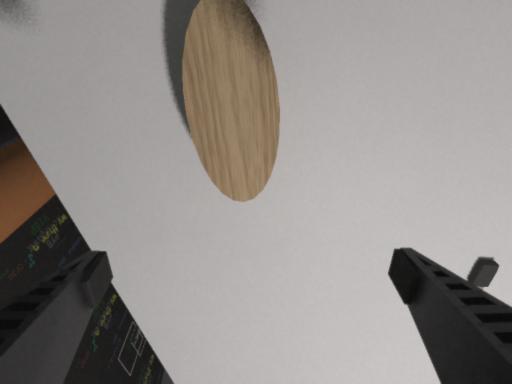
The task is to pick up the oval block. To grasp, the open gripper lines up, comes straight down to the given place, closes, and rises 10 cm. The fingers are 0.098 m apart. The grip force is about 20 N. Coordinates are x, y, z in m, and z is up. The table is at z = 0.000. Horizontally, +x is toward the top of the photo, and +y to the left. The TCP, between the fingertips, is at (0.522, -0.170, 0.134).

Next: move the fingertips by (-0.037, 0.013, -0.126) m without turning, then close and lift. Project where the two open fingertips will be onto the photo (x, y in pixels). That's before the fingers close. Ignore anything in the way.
(167, 190) and (298, 189)

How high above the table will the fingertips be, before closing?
0.008 m

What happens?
A finger catches its edge, and pushes it aside.

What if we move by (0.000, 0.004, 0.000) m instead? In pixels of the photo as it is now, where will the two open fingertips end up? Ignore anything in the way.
(98, 264) and (378, 261)
